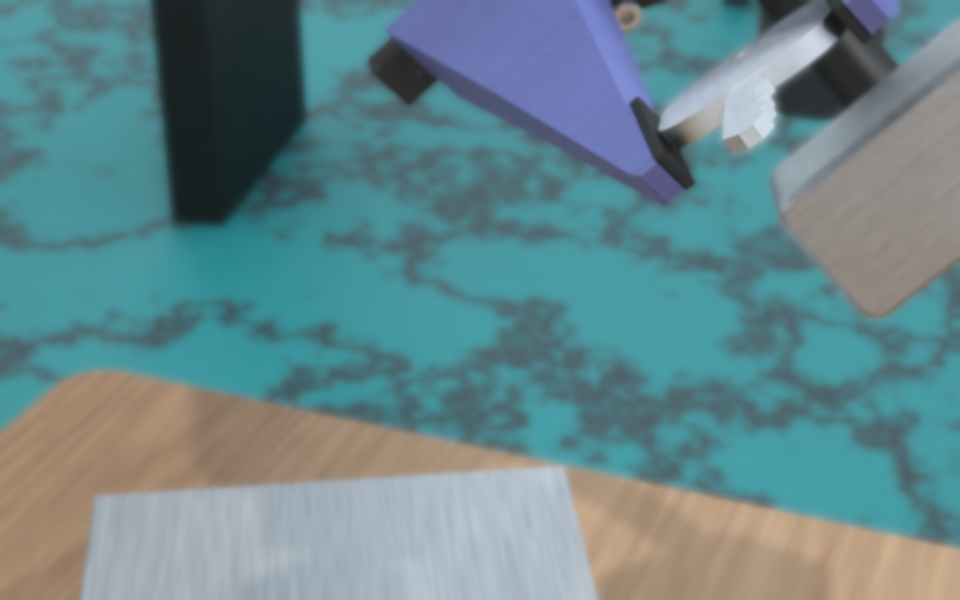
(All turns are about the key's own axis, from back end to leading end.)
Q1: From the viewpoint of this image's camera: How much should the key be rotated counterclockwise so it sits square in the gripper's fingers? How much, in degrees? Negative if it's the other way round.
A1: 5
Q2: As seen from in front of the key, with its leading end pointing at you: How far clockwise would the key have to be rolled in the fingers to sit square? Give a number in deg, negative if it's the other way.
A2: -5
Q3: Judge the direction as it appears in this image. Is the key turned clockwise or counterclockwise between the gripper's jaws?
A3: clockwise
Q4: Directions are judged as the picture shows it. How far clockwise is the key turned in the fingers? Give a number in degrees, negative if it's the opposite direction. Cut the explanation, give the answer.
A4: 5
